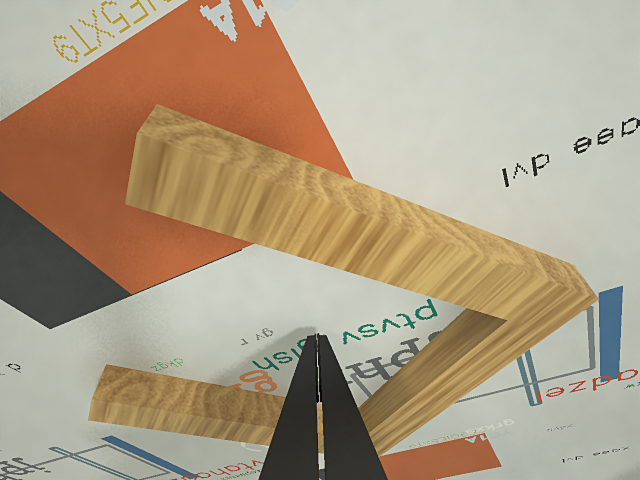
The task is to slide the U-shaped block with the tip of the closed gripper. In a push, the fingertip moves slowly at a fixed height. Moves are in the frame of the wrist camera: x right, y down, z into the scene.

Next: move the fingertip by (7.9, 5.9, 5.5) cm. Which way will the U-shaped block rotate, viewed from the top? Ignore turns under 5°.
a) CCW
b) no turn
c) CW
b
